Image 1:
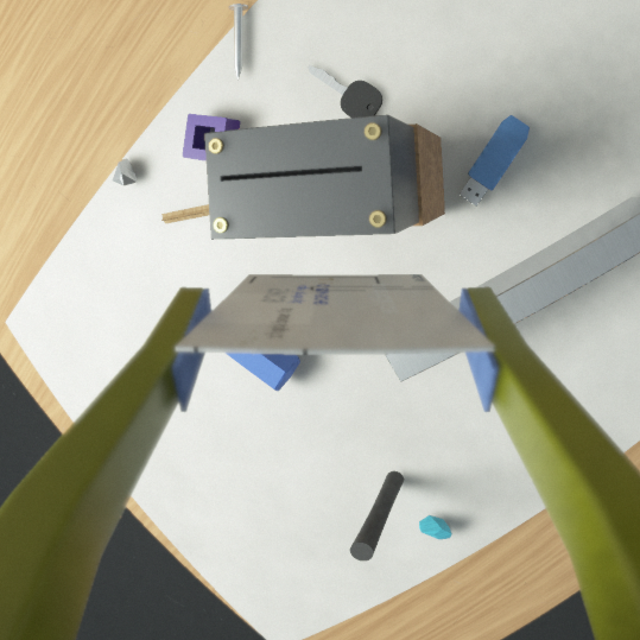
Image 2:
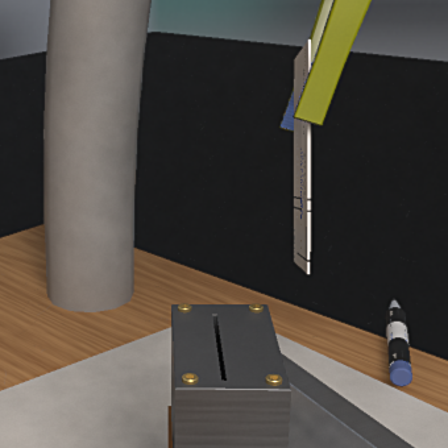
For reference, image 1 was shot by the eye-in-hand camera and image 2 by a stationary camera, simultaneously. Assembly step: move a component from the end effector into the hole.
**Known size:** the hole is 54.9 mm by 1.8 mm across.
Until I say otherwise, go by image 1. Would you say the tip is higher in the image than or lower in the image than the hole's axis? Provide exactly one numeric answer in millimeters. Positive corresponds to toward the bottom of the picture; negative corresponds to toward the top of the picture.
36.7
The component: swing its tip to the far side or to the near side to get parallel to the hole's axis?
near side
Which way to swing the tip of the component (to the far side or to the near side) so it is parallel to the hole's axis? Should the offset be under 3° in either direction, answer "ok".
near side
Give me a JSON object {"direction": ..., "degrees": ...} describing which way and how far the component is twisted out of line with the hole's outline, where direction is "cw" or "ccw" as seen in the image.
{"direction": "cw", "degrees": 3}
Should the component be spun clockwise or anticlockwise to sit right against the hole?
anticlockwise
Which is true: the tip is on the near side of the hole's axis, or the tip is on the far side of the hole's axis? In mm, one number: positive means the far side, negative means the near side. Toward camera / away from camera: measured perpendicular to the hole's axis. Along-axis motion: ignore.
-17.4
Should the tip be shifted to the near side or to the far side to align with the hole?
far side
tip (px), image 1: (335, 276)
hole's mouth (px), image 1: (288, 173)
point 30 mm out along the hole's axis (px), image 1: (251, 173)
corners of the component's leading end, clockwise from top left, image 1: (253, 274), (417, 274), (417, 277), (253, 277)
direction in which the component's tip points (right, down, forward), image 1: [0.00, -0.05, 1.00]
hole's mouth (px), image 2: (219, 345)
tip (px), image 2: (301, 267)
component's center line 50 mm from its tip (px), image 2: (301, 142)
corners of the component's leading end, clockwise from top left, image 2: (293, 261), (296, 261), (309, 273), (306, 273)
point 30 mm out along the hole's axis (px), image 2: (220, 274)
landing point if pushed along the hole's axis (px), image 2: (297, 319)
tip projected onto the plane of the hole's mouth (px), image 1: (355, 265)
